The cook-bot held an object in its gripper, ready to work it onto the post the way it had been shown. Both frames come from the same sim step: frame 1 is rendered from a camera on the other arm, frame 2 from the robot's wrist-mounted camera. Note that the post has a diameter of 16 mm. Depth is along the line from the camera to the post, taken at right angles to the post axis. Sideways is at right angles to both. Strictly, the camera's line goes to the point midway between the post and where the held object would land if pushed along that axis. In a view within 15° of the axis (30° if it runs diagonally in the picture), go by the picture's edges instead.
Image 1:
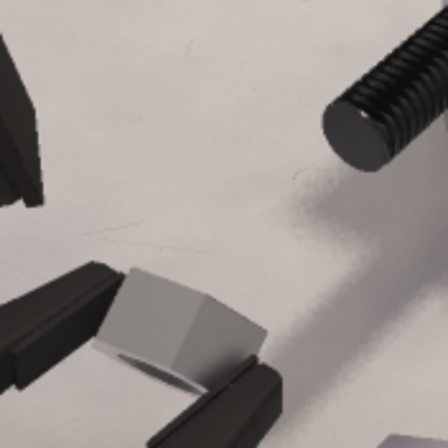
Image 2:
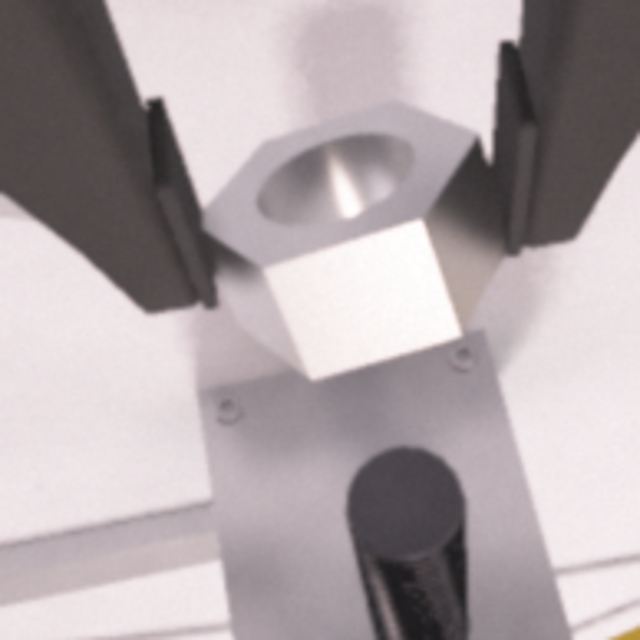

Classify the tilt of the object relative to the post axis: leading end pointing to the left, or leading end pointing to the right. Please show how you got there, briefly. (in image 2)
Leading end at [376, 286]
10 mm back along its center line: [346, 207]
If it were straight, that would be at [369, 234]
The difference has a component of 19.3 px to the left
At about 10.2 px/mm, that's 19.3 / 10.2 = 1.9 mm
Its back end leans asin(1.9 / 10) = 11° that way, so its leading end points to the right
=> right
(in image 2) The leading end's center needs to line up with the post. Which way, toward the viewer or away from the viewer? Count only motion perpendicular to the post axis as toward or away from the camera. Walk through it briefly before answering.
Image 2: leading end at [376, 286], post at [404, 500]
Image 1: leading end at [195, 303], post at [352, 139]
Let g be the gap along the axis, d the offset away from image 2's camera, and s the offset to the right in image 2
s ≈ 0.0 mm
In image 2 it looks 21.8 mm out along the axis: 0.36 g + 0.93 d = 21.8
In image 1 it looks 39.1 mm out along the axis: 0.82 g + 0.48 d + 0.3 s = 39.1
Solving: g = 43.9 mm, d = 6.4 mm
=> toward
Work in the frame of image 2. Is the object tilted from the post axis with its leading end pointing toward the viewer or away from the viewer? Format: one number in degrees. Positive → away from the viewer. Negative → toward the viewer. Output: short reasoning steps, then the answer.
If it were straight, the object would be seen about 31° from end-on
It's seen about 57° from end-on
Its back end leans 57 - 31 = 26° away from the viewer, so its leading end points toward the viewer
=> -26
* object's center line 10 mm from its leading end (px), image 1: [170, 356]
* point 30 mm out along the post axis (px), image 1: [246, 232]
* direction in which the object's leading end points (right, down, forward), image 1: [0.40, -0.86, 0.31]
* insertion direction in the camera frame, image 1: [0.61, -0.53, 0.59]
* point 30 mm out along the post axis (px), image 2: [391, 399]
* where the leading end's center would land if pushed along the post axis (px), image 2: [398, 454]
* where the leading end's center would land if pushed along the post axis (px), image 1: [351, 163]
